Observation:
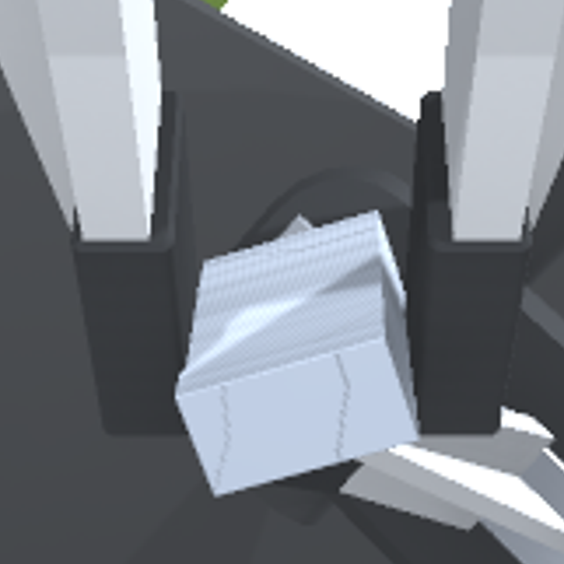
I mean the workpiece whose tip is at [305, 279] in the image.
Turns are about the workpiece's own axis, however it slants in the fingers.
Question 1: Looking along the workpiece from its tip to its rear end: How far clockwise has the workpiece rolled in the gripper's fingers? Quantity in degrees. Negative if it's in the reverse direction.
+18.1
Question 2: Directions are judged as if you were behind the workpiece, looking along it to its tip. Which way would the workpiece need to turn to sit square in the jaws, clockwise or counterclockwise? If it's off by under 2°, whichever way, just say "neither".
clockwise
